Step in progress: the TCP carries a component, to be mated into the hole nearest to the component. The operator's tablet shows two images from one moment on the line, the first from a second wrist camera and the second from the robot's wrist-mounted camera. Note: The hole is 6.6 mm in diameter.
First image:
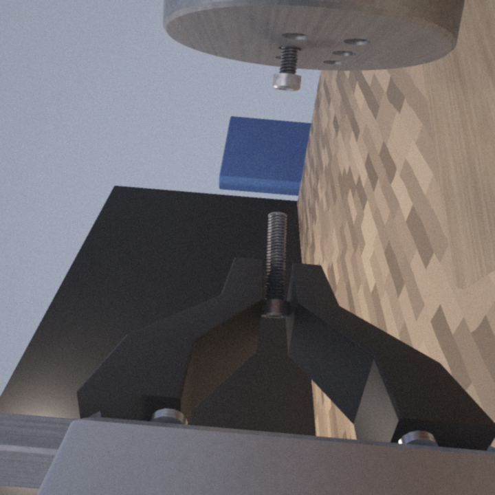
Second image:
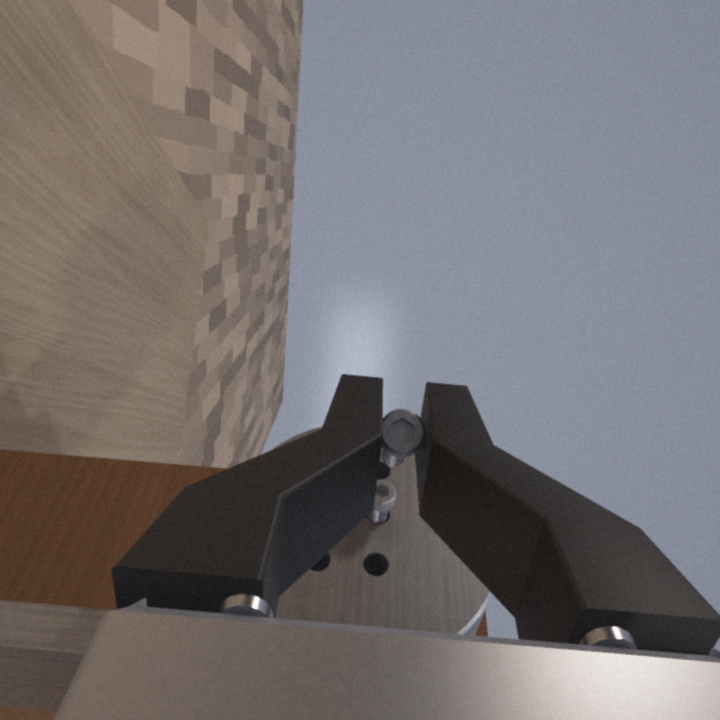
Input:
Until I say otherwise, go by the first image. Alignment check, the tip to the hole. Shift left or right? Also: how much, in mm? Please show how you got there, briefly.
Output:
Tip at [277, 215], hole at [295, 36]
Gap along the axis ≈ 43.3 mm
Pushed straight in, it lands at [295, 36]
Its miss has a component of 0.1 px right
Scale that way ≈ 4.21 px/mm
Offset = 0.1 / 4.21 = 0.0 mm
So: 0.0 mm
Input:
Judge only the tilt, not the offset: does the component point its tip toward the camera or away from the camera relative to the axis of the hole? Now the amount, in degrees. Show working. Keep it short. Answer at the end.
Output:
If it were straight, the component would be seen about 100° from end-on
It's seen about 70° from end-on
Its tail end leans 100 - 70 = 30° toward the camera, so its tip points away from the camera
So: Away, 30°
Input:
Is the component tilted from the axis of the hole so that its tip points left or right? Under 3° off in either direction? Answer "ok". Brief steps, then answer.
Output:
Tip at [277, 215]
20 mm back along its center line: [275, 290]
If it were straight, that would be at [270, 286]
The difference has a component of 4.9 px right
At about 3.81 px/mm, that's 4.9 / 3.81 = 1.3 mm
Its tail end leans asin(1.3 / 20) = 4° that way, so its tip points left
So: Left
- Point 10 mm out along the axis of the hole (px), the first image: [291, 80]
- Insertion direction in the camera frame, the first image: [0.08, -0.96, -0.25]
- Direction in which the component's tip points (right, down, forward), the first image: [0.05, -0.96, 0.28]
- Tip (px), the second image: [393, 455]
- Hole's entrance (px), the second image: [376, 564]
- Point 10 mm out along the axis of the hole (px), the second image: [379, 542]
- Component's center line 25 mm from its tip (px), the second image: [401, 432]
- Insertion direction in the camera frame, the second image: [-0.07, 0.75, 0.66]
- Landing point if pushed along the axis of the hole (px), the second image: [375, 564]
